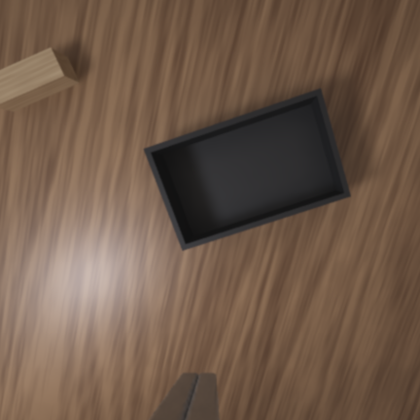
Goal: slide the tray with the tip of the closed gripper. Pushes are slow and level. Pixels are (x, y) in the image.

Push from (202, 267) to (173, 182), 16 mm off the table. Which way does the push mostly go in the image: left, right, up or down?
up

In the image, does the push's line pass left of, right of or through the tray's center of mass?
Left of it

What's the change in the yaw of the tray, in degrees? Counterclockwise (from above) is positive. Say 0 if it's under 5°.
-31
